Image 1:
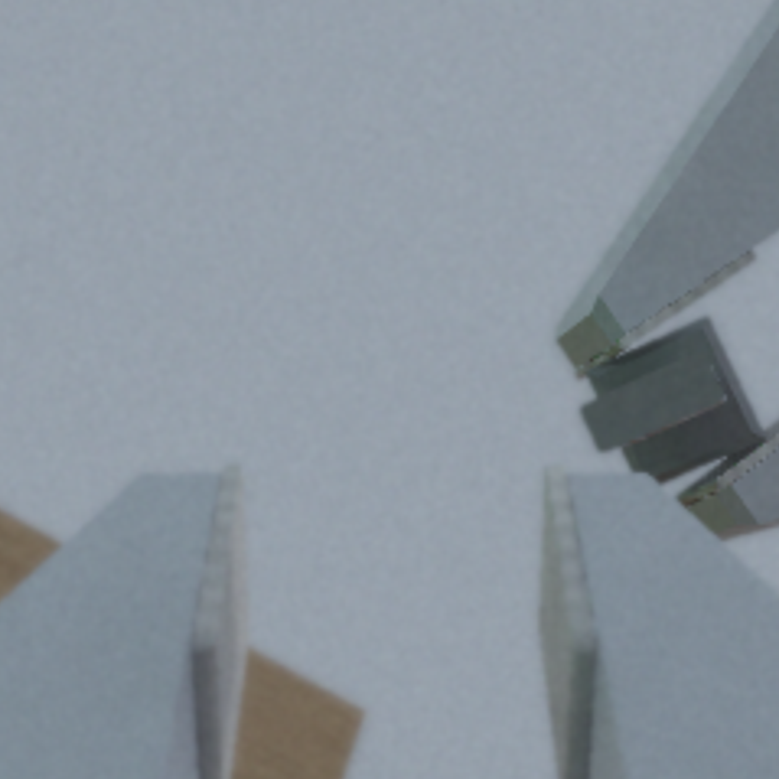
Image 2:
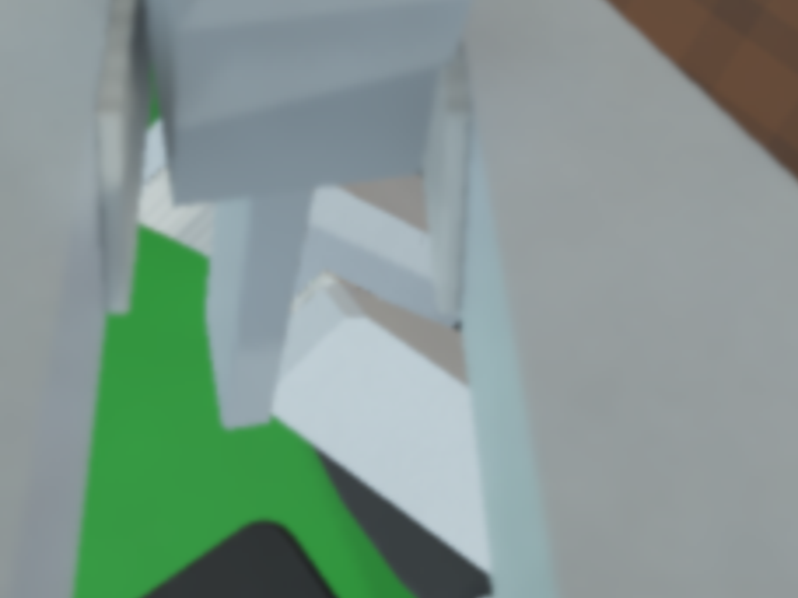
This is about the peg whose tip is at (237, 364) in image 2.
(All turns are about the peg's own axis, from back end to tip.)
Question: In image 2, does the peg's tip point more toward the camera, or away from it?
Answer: away

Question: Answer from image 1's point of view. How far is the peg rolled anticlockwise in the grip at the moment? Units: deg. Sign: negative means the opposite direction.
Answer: -10
